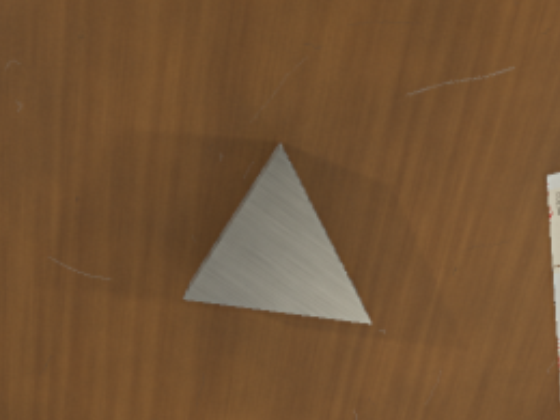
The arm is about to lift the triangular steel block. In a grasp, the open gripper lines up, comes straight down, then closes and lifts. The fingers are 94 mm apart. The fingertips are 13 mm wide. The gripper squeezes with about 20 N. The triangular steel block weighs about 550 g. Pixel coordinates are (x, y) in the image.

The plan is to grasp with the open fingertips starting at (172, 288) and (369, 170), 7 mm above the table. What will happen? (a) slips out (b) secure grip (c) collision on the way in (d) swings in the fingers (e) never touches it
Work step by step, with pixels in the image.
Way in: clear.
The fingers overlap it by 23 mm from their tips.
Width at the pads: 61 mm
Once gripped, the pads press on it head-on.
Weight: about 550 g
Center of mass: (278, 252), 14 mm horizontally from the middle of where it's gripped
The pads can hold that.
Answer: b
